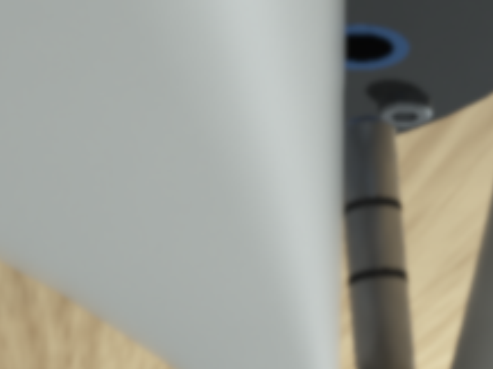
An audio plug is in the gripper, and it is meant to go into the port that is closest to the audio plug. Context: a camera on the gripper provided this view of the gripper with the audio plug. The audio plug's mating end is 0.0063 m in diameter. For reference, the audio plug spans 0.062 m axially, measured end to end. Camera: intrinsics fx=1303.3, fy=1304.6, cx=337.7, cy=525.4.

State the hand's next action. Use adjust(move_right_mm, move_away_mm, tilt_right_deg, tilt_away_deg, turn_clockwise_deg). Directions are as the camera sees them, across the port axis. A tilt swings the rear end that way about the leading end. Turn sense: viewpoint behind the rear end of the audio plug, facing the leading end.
adjust(-0.5, -0.1, -6, 0, 0)
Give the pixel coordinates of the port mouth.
(361, 47)
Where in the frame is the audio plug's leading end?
(364, 124)
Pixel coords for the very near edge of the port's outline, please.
(361, 31)
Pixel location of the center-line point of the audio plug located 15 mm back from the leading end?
(376, 263)
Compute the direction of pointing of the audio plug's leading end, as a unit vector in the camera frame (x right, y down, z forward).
[-0.08, -0.99, 0.10]
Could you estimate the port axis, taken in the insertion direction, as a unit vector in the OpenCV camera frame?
[0.02, -1.00, 0.10]
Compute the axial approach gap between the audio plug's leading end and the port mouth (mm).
8.4
